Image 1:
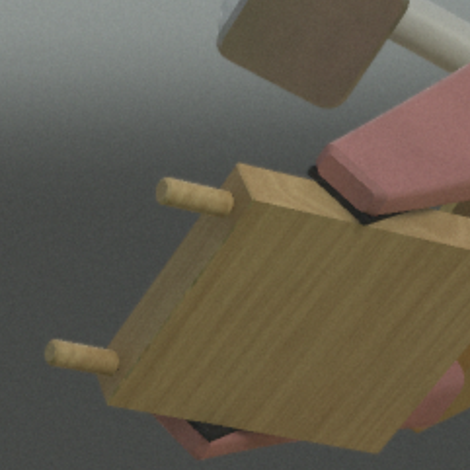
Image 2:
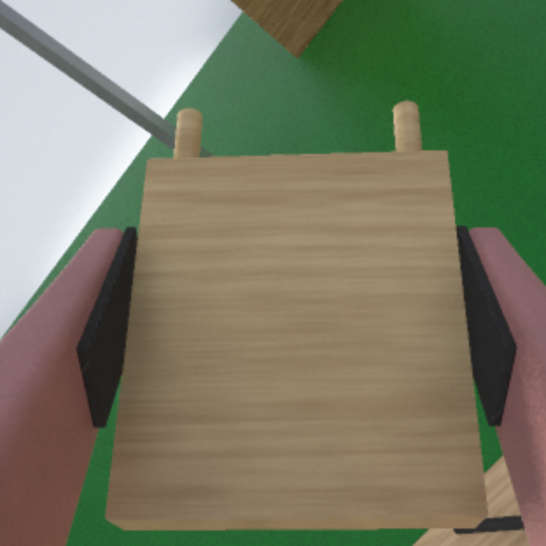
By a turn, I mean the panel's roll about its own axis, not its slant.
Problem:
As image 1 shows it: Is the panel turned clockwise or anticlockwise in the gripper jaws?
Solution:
Clockwise
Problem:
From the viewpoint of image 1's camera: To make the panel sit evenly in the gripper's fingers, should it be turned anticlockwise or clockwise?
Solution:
Anticlockwise
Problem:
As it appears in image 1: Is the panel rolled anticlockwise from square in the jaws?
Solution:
No
